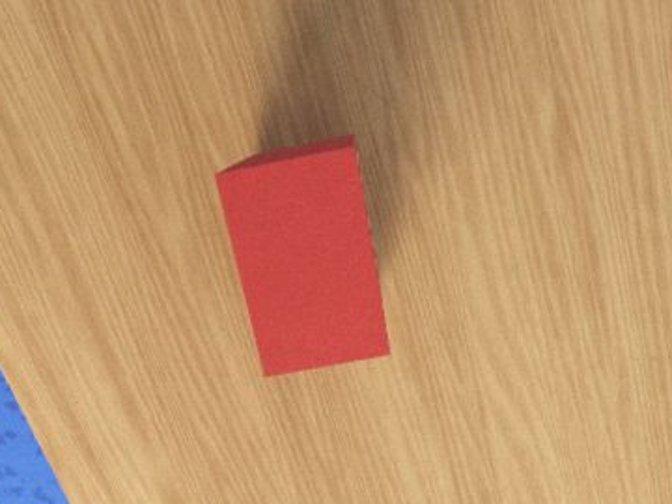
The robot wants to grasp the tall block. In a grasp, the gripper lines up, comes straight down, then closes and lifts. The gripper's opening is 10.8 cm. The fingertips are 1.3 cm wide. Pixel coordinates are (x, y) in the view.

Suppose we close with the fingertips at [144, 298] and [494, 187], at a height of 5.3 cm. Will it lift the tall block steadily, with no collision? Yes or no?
Yes
